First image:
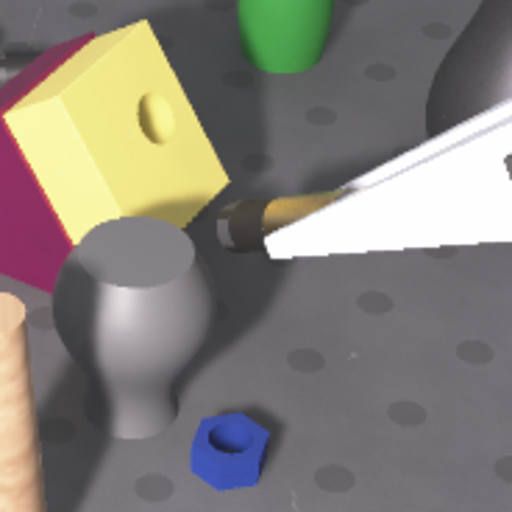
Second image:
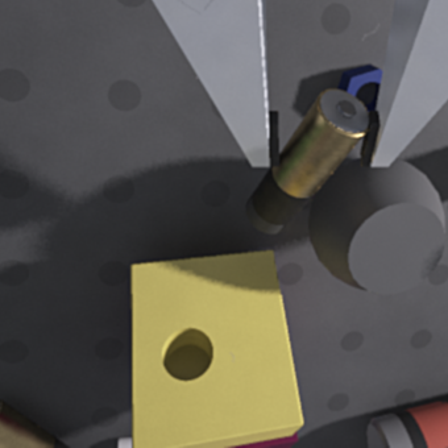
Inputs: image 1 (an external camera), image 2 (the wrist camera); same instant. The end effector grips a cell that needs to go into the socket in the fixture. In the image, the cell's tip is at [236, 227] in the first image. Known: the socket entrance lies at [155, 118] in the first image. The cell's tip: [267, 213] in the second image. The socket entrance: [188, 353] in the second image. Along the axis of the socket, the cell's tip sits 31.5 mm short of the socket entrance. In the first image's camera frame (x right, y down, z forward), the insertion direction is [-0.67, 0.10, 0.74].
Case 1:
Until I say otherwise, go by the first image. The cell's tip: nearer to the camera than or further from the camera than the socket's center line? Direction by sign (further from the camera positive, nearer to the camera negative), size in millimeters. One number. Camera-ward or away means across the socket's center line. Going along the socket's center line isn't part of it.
-14.8

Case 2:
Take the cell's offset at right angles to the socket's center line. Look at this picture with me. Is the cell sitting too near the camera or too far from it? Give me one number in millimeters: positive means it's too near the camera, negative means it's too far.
+14.8 mm

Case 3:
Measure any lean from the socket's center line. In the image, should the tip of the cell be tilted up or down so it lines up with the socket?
down

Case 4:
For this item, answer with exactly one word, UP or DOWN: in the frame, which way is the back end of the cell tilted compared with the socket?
DOWN

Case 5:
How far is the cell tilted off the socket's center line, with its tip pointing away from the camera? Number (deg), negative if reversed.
14

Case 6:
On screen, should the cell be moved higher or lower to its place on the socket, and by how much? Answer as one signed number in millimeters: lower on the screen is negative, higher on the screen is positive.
+36.4 mm
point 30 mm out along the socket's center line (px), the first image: [231, 94]
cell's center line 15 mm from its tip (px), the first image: [268, 224]
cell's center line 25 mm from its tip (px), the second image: [301, 168]
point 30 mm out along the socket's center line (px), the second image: [187, 323]
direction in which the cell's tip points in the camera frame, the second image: [-0.39, 0.58, 0.71]
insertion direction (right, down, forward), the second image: [-0.14, 0.59, 0.79]
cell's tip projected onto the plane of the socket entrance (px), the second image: [257, 256]
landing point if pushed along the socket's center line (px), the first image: [155, 248]

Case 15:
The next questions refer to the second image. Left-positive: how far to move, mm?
17.7 mm
